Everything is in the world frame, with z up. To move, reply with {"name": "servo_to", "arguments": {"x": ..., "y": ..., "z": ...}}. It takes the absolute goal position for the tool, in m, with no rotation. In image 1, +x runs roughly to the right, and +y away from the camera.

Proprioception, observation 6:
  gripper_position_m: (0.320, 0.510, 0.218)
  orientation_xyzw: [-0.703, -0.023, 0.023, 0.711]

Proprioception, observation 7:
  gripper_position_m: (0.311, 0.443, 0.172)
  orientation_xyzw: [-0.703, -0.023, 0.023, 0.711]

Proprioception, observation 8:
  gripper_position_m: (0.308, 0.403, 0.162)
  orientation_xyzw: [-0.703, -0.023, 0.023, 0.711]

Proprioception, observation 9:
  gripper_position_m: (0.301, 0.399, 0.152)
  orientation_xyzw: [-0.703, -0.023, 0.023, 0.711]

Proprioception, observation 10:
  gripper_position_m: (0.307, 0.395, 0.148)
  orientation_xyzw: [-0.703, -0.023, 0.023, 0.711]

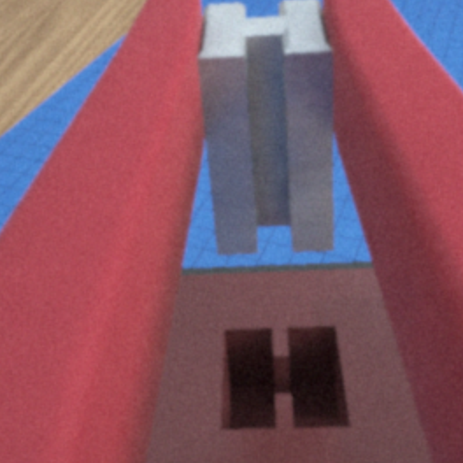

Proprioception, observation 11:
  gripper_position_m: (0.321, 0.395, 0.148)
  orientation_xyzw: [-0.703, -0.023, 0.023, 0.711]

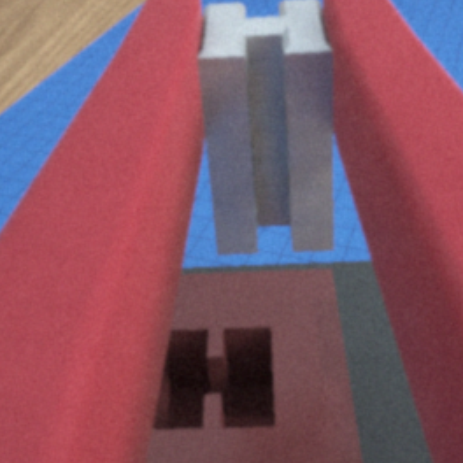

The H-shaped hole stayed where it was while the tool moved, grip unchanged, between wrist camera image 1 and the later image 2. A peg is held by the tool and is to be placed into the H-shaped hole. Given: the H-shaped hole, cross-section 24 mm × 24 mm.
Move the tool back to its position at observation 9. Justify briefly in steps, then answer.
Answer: Now at (0.321, 0.395, 0.148)
Move by (-0.020, 0.004, 0.004)
x: 0.321 - 0.020 = 0.301
y: 0.395 + 0.004 = 0.399
z: 0.148 + 0.004 = 0.152
Answer: {"name": "servo_to", "arguments": {"x": 0.301, "y": 0.399, "z": 0.152}}
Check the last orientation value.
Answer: [-0.703, -0.023, 0.023, 0.711]
